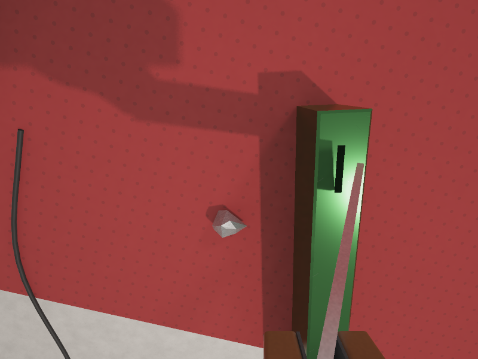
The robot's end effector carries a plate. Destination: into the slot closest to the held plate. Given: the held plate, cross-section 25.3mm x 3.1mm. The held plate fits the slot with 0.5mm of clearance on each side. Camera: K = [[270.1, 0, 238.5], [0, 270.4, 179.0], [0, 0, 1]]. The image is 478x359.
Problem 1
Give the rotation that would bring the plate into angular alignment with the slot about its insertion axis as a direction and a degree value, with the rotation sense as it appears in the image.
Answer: anticlockwise 2.9 deg
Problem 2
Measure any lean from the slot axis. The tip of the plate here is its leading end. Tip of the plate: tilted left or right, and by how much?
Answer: Right by 25.1°
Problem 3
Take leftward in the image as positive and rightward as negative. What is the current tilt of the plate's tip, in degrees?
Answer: -25.1°
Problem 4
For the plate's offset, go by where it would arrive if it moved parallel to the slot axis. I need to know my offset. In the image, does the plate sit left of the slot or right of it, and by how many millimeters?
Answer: Right of it, 3.2 mm
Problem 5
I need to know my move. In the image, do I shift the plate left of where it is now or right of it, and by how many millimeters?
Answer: Left of it, 3.2 mm
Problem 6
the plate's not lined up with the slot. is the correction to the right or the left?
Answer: to the left
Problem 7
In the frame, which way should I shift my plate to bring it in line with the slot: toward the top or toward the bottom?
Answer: top
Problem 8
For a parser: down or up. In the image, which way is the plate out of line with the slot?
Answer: down
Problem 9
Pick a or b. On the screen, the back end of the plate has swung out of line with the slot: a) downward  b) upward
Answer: a
